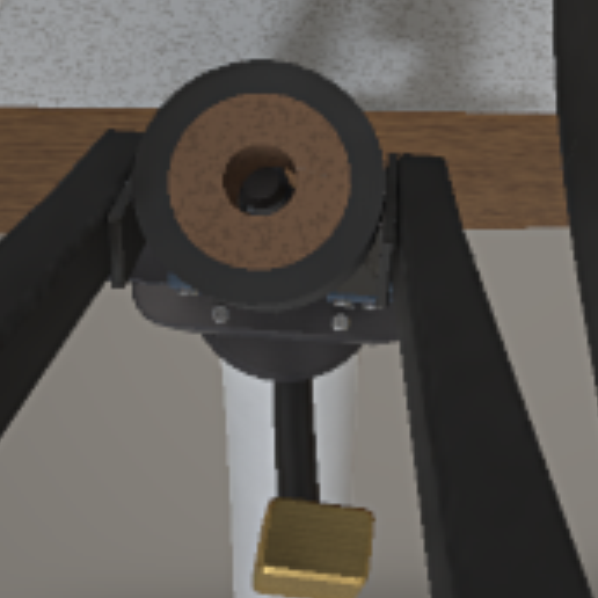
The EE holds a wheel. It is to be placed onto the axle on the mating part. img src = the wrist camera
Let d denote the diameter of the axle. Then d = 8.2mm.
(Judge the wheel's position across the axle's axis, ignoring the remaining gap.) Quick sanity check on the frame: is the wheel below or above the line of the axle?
Below

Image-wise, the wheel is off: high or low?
Low

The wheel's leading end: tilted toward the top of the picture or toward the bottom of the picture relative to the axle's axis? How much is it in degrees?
0°
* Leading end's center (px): (271, 198)
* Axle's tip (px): (260, 181)
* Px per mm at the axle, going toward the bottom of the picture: 6.5
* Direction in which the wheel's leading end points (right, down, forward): [-0.09, 0.17, 0.98]

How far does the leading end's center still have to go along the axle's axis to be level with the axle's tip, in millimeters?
Hard to tell from nearly end-on: probably 0 to 5 mm. A look from the side would help.
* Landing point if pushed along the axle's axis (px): (271, 198)
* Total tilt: 0°
